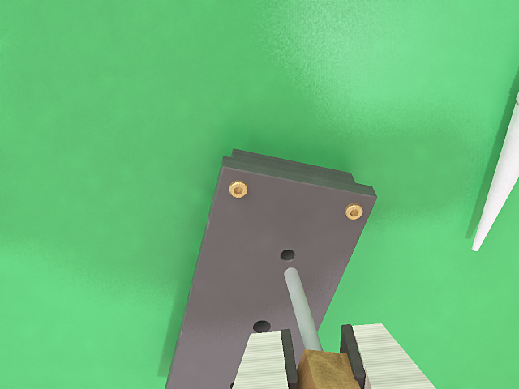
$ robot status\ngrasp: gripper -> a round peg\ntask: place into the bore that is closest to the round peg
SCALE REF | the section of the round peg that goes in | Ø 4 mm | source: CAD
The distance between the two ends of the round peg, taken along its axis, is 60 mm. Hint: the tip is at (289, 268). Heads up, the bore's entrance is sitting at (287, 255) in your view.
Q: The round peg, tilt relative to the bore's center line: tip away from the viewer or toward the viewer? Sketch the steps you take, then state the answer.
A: Tip at (289, 268)
30 mm back along its center line: (312, 343)
If it were straight, that would be at (304, 349)
The difference has a component of 4.1 px toward the viewer
At about 2.88 px/mm, that's 4.1 / 2.88 = 1.4 mm
Its tail end leans asin(1.4 / 30) = 3° that way, so its tip points away from the viewer
Answer: away

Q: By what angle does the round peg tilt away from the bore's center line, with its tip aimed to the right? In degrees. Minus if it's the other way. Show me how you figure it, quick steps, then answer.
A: Tip at (289, 268)
30 mm back along its center line: (312, 343)
If it were straight, that would be at (304, 349)
The difference has a component of 9.0 px to the right
At about 4.2 px/mm, that's 9.0 / 4.2 = 2.1 mm
Its tail end leans asin(2.1 / 30) = 4° that way, so its tip points to the left
Answer: -4
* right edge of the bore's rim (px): (294, 254)
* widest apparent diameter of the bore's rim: 14 px
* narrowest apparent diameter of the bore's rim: 11 px
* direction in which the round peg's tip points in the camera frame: [-0.13, -0.46, 0.88]
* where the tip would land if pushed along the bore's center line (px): (287, 254)
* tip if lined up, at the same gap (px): (290, 269)
